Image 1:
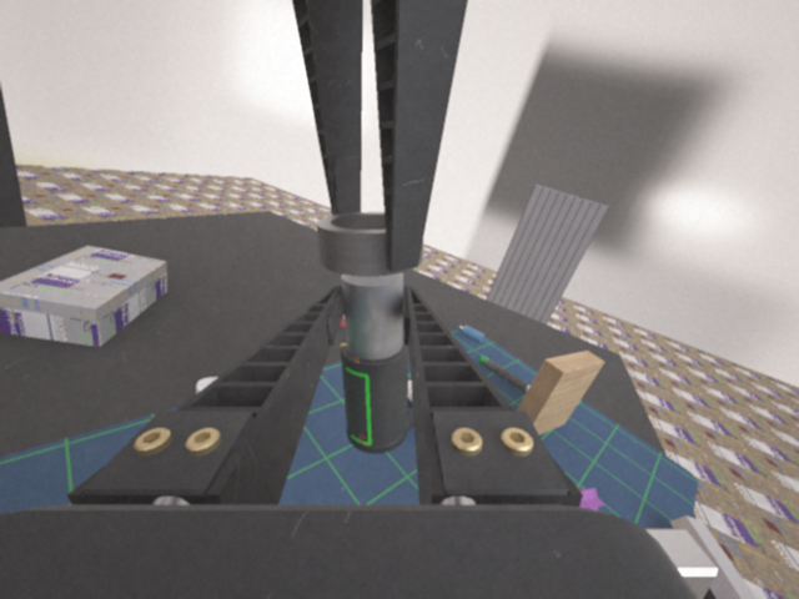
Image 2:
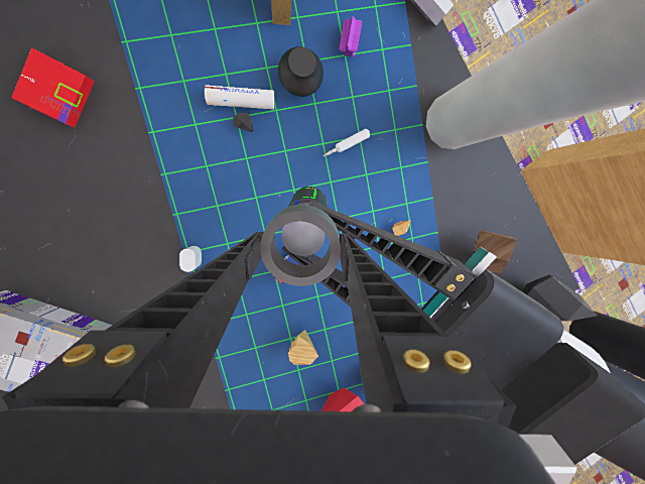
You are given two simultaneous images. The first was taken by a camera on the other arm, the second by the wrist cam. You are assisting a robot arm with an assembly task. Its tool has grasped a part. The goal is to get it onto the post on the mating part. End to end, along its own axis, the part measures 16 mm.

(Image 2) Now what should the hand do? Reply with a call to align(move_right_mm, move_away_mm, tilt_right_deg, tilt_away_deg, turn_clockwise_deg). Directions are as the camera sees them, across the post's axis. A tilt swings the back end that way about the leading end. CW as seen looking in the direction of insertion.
align(0.0, 0.0, 0, 0, 0)
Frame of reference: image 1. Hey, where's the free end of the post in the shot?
[372, 274]
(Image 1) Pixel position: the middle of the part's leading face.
[372, 258]
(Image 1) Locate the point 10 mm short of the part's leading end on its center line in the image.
[371, 234]
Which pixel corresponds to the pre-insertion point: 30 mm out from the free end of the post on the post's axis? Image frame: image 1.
[370, 201]
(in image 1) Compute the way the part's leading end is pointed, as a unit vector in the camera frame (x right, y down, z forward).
[0.00, 0.91, 0.42]
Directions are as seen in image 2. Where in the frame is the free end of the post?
[303, 236]
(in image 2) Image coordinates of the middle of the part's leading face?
[302, 240]
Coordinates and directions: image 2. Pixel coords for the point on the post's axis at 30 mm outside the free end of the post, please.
[299, 256]
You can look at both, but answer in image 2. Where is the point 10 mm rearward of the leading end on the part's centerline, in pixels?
[301, 246]
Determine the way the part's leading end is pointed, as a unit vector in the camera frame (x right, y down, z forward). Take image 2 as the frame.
[0.01, -0.36, 0.93]
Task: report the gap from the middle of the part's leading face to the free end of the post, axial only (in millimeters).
7
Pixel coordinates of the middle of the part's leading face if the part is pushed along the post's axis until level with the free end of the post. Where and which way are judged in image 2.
[303, 236]
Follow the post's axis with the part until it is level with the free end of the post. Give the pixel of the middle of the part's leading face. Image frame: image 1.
[372, 274]
